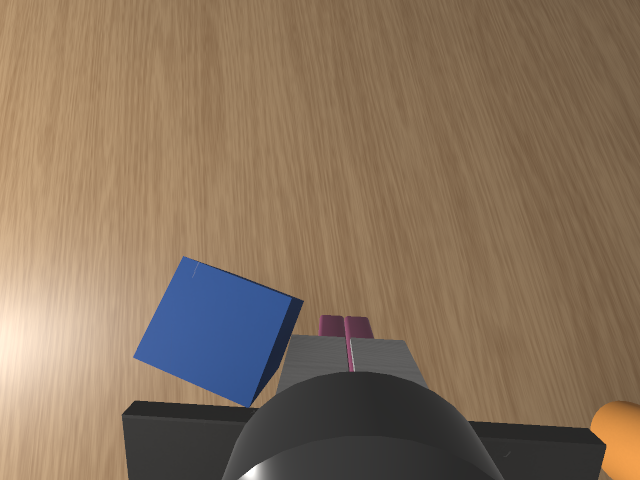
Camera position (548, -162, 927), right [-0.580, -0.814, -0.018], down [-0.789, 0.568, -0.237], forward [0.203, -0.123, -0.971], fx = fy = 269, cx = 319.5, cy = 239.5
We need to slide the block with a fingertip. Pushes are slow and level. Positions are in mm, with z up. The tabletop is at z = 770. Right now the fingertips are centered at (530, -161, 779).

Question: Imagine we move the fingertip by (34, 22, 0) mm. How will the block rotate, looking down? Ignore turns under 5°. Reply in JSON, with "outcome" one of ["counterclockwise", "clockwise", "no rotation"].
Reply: {"outcome": "counterclockwise"}

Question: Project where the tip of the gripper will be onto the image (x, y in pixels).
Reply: (271, 305)

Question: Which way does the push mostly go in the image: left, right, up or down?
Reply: left

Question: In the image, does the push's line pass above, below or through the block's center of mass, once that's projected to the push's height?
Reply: Above it

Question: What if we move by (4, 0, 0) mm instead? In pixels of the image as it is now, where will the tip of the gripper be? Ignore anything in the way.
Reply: (338, 329)

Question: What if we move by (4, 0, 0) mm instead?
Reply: (338, 328)

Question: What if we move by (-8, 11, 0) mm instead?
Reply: (335, 361)
